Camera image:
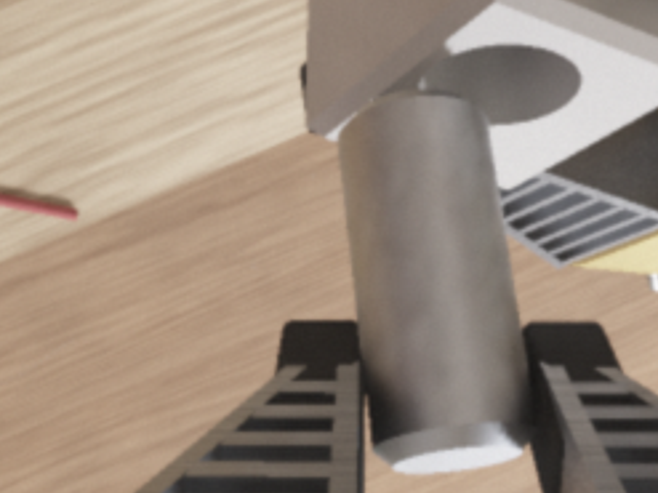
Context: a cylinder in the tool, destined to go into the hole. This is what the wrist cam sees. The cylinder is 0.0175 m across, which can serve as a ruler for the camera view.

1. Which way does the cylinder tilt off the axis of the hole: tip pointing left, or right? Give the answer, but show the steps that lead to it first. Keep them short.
Tip at [410, 118]
30 mm back along its center line: [444, 368]
If it were straight, that would be at [412, 369]
The difference has a component of 31.6 px right
At about 9.37 px/mm, that's 31.6 / 9.37 = 3.4 mm
Its tail end leans asin(3.4 / 30) = 7° that way, so its tip points left
So: left
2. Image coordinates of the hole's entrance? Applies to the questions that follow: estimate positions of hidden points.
[499, 87]
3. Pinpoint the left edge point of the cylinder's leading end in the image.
[352, 126]
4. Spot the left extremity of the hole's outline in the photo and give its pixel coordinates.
[419, 91]
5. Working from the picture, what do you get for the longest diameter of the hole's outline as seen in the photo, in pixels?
163 px
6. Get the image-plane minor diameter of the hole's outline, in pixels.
81 px
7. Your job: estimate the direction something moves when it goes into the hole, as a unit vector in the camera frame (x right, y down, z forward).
[0.00, -0.95, 0.32]
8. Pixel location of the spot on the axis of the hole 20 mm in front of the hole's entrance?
[506, 248]
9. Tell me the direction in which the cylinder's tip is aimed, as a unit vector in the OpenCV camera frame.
[-0.11, -0.95, 0.31]
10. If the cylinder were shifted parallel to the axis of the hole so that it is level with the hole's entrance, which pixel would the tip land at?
[410, 89]
